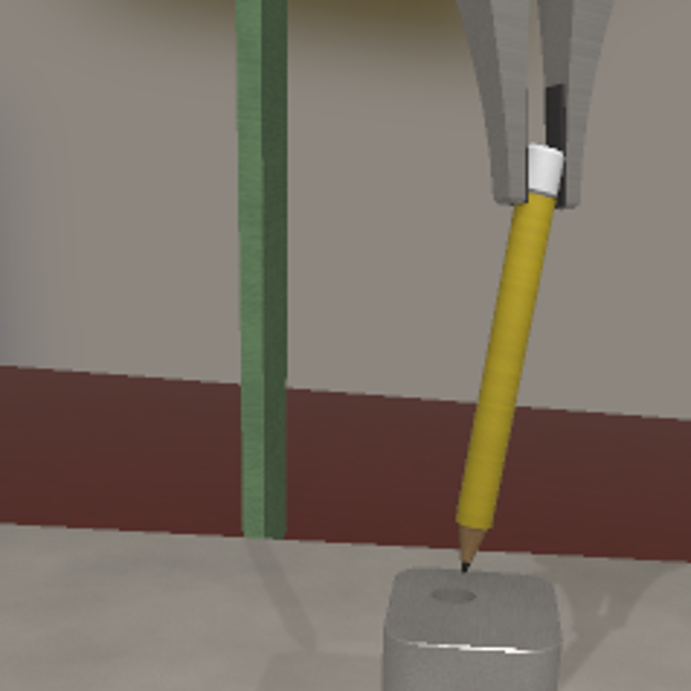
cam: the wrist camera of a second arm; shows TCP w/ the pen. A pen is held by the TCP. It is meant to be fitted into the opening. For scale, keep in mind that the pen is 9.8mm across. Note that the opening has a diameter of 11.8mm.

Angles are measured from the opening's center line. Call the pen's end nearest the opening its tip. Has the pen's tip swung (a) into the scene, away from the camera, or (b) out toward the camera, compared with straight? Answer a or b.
b
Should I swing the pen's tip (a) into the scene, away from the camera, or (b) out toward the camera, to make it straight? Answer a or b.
a
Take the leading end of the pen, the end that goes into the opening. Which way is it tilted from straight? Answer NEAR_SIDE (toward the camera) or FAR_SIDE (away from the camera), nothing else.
NEAR_SIDE
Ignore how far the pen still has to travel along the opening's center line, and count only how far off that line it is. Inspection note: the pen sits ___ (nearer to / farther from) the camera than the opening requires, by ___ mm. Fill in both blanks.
Farther from, 8 mm
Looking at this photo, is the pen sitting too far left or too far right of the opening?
It's sitting too far right.
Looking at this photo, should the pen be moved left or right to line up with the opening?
It should be moved left.
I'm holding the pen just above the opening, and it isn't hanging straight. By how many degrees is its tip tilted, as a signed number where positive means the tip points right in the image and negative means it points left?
-7°
